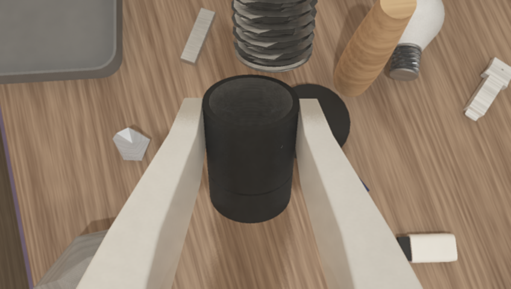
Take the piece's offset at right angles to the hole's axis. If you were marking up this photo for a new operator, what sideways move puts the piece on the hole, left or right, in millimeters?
Left, 6.8 mm
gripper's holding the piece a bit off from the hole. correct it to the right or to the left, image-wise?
to the left
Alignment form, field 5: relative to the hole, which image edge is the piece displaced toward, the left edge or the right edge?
Right edge
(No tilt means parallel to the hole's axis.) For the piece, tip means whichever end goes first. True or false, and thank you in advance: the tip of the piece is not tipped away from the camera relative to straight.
False
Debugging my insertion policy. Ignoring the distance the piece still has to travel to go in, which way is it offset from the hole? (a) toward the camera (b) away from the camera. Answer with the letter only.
b
